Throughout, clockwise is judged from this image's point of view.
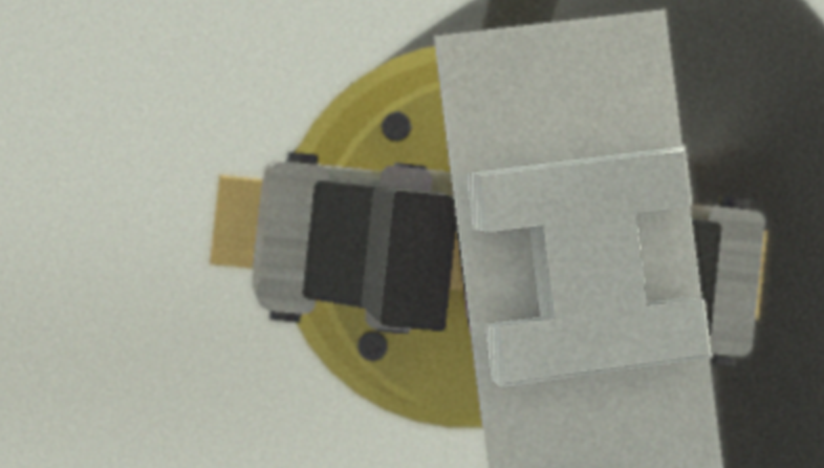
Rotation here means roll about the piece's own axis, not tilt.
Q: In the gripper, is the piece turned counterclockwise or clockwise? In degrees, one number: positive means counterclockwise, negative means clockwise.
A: 13

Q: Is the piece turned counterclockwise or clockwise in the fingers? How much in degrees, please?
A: counterclockwise, 13°

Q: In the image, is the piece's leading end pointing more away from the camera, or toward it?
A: toward
